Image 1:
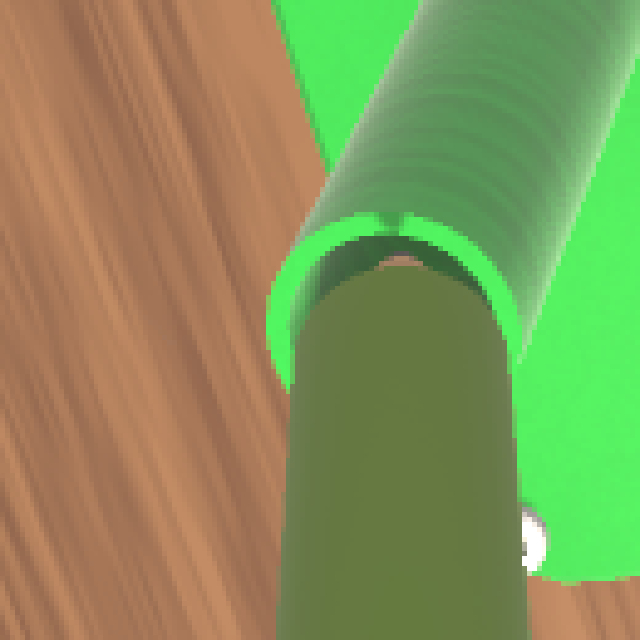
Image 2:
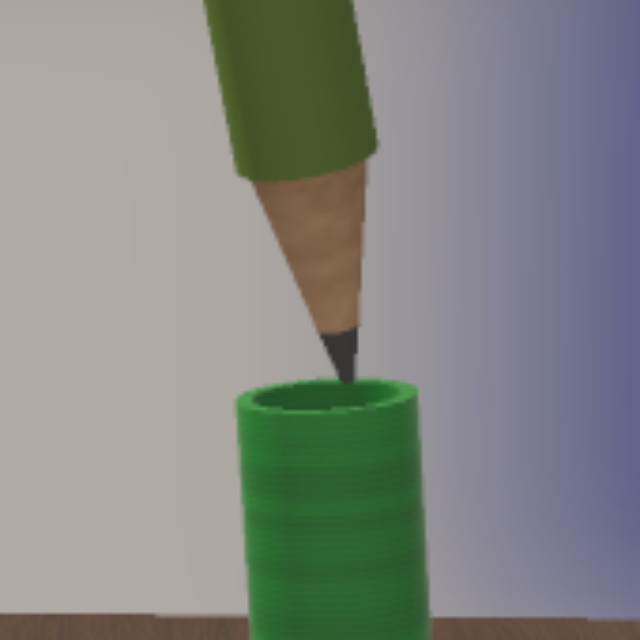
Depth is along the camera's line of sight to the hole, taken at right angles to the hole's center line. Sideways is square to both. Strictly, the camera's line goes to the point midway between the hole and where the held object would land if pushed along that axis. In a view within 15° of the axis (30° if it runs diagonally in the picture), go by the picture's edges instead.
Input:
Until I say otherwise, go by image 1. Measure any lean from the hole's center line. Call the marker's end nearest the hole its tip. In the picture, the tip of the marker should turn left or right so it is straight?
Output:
right
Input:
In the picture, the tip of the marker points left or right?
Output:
left
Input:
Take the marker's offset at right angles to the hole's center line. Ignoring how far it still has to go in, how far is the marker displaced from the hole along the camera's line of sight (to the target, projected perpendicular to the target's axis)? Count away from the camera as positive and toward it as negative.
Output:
-5.3 mm
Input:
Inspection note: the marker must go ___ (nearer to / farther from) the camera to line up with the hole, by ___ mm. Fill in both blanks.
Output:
Farther from, 5.3 mm
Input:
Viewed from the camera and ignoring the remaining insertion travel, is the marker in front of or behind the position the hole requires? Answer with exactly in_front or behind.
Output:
in_front
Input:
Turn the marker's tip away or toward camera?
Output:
toward
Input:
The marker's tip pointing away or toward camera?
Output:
away
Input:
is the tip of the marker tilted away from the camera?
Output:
yes
